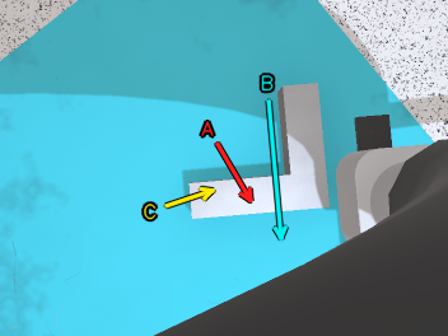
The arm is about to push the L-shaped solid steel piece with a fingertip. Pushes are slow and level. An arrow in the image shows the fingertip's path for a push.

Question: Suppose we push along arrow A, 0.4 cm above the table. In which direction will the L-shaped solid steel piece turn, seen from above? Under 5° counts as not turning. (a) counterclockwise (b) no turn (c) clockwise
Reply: a
